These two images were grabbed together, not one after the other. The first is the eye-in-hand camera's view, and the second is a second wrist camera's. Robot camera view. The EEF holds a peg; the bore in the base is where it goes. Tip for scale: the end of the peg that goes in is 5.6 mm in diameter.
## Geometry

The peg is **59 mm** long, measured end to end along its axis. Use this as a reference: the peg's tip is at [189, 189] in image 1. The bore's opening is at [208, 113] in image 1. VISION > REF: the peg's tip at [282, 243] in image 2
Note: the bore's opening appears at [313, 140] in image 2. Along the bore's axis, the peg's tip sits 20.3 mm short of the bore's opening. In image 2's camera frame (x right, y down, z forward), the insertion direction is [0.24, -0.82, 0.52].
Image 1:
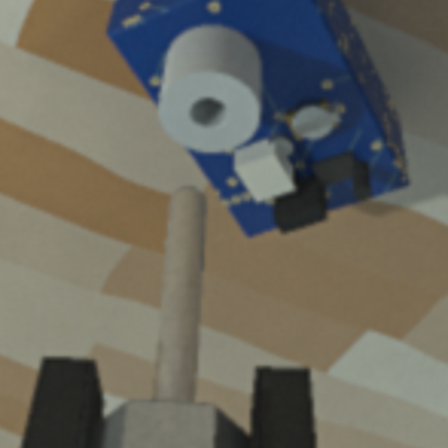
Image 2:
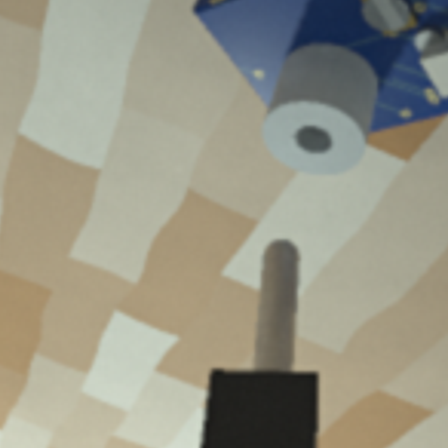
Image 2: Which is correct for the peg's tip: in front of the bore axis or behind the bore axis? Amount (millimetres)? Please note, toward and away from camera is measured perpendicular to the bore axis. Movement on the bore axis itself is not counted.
Behind, 2 mm
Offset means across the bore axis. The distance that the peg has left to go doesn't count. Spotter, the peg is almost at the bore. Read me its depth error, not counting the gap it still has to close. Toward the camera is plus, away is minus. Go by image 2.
-2 mm
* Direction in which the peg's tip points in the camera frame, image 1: [0.08, -0.82, 0.57]
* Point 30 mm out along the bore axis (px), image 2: [273, 289]
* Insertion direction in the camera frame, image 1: [0.11, -0.72, 0.69]
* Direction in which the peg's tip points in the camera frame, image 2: [0.08, -0.82, 0.57]
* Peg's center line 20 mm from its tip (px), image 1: [181, 302]
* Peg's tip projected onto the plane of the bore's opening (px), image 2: [308, 146]
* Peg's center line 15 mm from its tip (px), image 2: [276, 326]
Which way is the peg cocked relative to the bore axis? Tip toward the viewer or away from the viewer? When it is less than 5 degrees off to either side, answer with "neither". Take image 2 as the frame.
neither
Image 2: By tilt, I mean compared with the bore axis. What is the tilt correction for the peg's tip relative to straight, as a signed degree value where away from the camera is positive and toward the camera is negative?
-3°
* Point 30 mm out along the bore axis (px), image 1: [196, 239]
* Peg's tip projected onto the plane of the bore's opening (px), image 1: [198, 108]
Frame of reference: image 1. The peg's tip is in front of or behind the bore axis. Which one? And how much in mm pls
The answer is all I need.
In front, 1 mm
